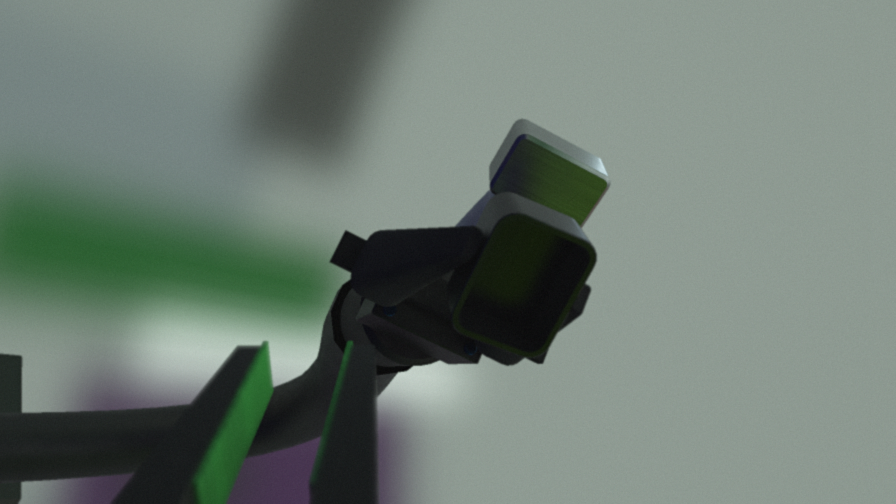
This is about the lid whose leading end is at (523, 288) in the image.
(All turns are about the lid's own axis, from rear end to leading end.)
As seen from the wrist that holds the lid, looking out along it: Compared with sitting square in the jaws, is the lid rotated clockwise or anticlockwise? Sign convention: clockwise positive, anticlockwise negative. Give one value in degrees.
4.5

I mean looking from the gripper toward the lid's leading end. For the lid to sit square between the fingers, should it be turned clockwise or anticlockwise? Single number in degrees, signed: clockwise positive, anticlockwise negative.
-4.5

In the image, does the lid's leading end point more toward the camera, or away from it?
Toward

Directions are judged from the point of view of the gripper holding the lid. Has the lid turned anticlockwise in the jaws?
No

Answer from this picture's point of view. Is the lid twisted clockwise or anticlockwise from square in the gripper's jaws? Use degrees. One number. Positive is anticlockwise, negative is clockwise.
4.5
